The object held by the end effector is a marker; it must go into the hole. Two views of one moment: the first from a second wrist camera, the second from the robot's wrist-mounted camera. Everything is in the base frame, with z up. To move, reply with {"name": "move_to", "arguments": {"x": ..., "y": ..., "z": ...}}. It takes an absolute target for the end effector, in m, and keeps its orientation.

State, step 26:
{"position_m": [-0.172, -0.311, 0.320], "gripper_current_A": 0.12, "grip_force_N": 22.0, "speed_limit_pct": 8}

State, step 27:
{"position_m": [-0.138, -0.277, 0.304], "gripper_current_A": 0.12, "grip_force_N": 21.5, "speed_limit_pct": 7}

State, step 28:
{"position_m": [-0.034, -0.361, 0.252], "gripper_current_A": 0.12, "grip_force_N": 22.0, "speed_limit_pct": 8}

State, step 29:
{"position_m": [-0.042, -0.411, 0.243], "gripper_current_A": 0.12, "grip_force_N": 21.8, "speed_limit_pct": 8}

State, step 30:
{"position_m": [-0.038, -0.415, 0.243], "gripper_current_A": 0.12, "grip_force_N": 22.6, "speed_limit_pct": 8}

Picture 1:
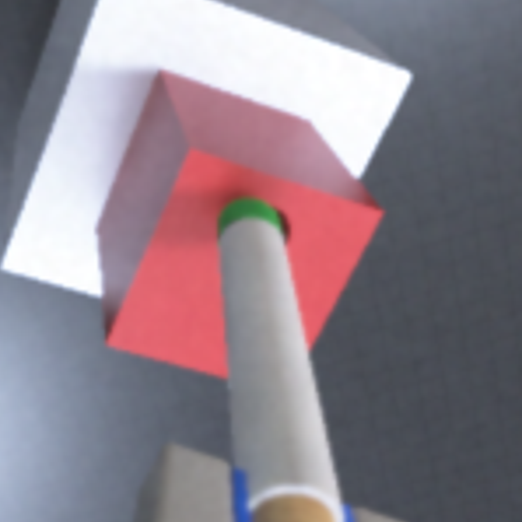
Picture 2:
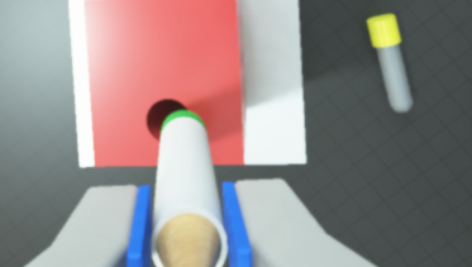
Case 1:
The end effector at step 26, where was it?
[-0.172, -0.311, 0.320]
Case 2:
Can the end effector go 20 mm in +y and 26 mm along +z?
{"name": "move_to", "arguments": {"x": -0.038, "y": -0.395, "z": 0.269}}
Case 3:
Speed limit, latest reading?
8%
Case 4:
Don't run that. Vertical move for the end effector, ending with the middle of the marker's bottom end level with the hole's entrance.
{"name": "move_to", "arguments": {"x": -0.038, "y": -0.415, "z": 0.240}}
